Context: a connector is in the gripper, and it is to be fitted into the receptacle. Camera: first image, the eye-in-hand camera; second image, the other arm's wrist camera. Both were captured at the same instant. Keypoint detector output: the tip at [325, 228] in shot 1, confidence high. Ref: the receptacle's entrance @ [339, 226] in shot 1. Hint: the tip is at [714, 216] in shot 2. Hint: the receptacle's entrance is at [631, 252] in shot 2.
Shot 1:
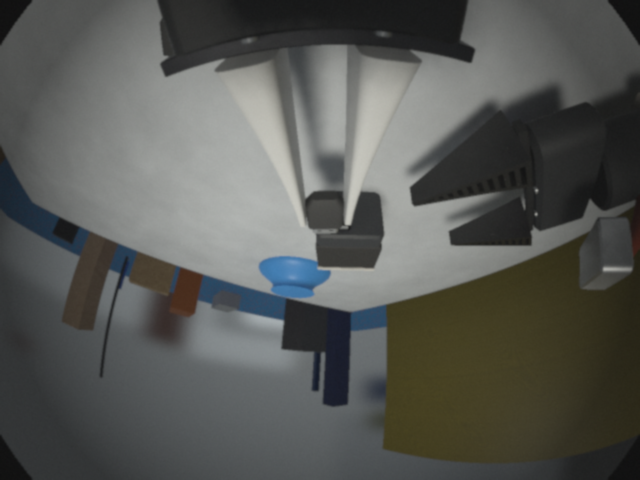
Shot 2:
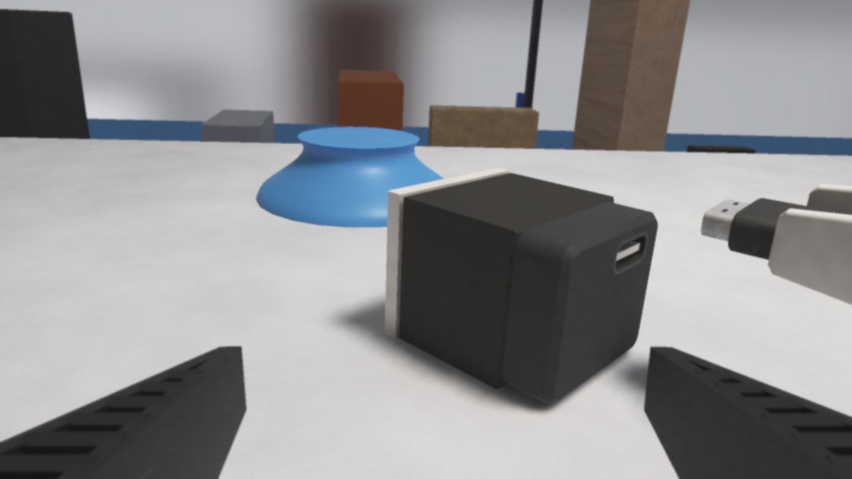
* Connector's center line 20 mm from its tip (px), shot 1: [324, 210]
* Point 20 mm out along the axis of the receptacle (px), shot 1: [339, 209]
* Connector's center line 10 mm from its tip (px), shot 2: [755, 225]
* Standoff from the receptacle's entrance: 16.2 mm
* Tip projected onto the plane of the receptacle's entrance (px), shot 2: [653, 202]
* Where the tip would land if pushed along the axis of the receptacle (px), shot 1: [325, 241]
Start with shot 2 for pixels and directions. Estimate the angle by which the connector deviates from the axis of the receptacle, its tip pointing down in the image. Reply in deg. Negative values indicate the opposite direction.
1
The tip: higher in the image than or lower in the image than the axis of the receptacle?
Higher
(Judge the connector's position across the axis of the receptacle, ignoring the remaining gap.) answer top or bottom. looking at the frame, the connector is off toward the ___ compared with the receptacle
top
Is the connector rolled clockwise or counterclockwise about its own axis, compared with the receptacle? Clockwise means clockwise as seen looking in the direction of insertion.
Counterclockwise
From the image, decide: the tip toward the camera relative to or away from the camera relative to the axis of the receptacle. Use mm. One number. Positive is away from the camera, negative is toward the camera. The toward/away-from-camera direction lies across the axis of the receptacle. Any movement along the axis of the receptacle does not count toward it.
5.0
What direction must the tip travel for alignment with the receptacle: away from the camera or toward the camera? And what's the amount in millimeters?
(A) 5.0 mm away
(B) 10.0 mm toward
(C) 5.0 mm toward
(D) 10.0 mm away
C
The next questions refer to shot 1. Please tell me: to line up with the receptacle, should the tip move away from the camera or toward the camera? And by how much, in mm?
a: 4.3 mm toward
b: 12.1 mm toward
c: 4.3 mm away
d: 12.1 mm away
d
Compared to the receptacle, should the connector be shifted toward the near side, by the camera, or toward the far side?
Toward the far side, 12.1 mm.
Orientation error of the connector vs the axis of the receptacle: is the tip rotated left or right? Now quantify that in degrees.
1 deg left
